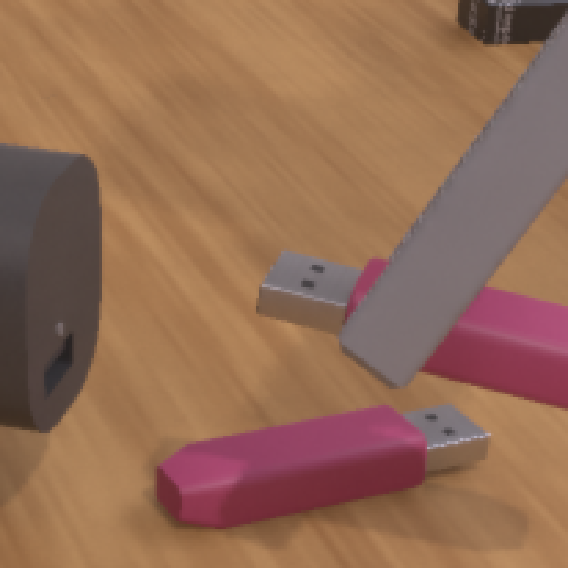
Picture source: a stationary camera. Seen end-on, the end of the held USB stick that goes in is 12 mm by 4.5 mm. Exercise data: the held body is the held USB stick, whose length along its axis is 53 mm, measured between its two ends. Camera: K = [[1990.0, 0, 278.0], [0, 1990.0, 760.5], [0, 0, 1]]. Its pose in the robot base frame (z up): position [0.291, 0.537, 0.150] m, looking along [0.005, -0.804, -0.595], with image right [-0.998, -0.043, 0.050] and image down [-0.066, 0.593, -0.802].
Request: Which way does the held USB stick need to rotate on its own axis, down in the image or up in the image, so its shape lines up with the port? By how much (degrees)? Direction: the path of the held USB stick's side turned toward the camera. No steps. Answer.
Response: Up, 1.0°
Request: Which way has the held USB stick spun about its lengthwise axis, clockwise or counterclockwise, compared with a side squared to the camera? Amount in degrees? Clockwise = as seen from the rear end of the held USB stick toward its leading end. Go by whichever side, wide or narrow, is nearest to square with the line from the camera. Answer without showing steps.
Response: Counterclockwise, 25.6°
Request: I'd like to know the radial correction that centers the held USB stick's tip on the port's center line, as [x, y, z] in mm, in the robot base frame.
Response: [0.0, 0.2, -16.7]
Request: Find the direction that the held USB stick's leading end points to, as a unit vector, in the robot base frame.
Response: [0.97, -0.20, 0.11]
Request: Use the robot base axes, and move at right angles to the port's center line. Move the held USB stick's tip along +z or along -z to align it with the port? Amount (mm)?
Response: -z, 16.7 mm
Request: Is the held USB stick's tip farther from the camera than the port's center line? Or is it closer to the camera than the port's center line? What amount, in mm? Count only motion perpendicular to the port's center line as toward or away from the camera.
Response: Closer, 6.9 mm
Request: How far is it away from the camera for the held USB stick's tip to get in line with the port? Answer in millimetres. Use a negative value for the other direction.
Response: +6.9
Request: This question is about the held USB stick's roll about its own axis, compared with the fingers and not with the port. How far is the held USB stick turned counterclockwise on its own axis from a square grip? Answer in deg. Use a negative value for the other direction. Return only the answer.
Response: +5.7
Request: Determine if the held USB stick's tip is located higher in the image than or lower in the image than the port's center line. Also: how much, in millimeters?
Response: Higher, 15.2 mm
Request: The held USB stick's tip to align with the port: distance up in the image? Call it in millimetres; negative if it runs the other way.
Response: -15.2
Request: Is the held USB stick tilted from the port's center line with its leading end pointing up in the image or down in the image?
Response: Up
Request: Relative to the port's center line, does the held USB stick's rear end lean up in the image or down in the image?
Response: Down
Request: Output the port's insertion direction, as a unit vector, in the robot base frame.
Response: [0.98, -0.18, 0.00]
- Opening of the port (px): (59, 364)
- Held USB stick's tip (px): (269, 281)
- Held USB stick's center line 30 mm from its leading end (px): (486, 337)
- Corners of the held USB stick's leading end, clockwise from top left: (283, 248), (278, 279), (255, 314), (260, 283)
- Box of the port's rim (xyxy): [44, 329, 73, 400]
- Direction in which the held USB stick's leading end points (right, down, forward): [-0.96, -0.27, 0.11]
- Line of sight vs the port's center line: 73.3°
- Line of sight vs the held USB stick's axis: 80.2°
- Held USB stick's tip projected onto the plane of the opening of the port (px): (57, 251)
